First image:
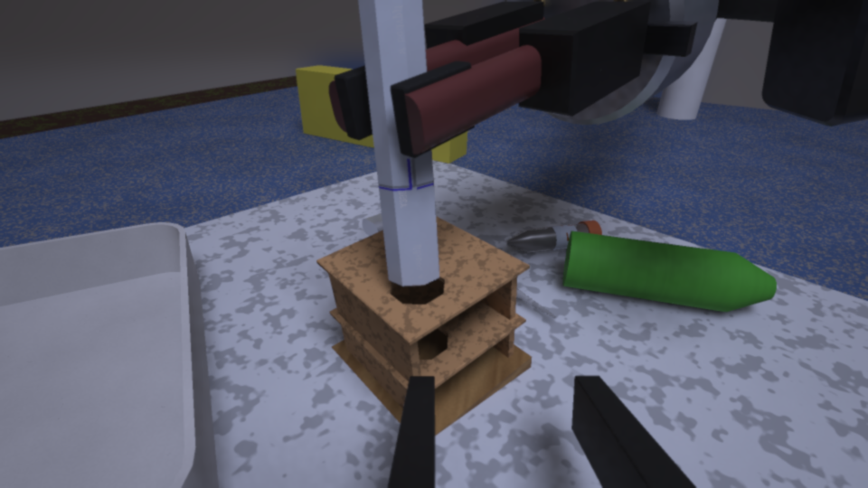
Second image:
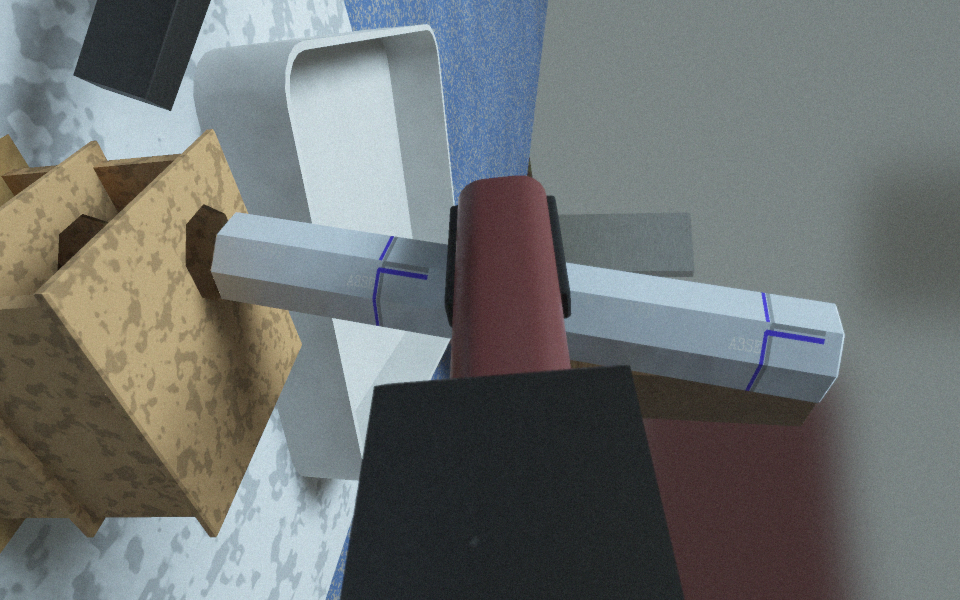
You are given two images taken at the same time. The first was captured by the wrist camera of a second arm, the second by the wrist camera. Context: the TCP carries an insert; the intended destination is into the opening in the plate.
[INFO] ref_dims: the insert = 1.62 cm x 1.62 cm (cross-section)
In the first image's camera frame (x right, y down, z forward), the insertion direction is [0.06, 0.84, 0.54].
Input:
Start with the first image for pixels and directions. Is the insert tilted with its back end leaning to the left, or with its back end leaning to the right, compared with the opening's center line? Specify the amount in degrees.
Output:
Right, 1 degree

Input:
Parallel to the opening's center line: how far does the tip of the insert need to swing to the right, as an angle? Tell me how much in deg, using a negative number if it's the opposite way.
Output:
+1

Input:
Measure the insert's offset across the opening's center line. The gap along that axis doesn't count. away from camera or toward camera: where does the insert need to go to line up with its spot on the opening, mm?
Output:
toward camera, 0.8 mm

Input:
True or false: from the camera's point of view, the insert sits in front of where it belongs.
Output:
False

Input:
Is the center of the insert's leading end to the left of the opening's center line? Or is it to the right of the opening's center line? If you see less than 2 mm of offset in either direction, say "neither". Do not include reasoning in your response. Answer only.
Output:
neither

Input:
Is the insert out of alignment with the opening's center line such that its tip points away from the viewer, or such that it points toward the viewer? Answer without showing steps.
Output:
Toward

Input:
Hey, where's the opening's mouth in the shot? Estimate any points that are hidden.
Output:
x=417, y=286

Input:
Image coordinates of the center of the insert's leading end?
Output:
x=414, y=275

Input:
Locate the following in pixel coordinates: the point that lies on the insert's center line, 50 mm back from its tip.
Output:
x=400, y=115

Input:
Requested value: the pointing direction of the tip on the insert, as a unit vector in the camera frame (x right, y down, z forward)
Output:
[0.06, 0.93, 0.35]

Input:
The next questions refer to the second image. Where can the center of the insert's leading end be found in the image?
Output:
x=236, y=256

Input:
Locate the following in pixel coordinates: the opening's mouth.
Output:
x=214, y=254

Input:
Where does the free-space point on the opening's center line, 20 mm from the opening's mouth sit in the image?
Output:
x=314, y=247

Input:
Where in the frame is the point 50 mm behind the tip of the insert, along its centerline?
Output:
x=495, y=299

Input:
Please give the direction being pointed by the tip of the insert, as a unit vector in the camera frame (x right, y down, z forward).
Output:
[-0.98, -0.16, 0.14]

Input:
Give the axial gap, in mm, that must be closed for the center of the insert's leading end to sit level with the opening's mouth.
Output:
4.1 mm

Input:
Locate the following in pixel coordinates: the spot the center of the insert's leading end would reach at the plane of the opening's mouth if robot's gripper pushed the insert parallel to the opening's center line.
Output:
x=216, y=258

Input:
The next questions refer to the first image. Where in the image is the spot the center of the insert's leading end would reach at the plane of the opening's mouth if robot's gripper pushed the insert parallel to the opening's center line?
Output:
x=415, y=285

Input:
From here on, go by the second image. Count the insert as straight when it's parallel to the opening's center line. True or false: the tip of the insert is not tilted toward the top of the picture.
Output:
False

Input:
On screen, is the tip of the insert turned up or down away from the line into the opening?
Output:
up
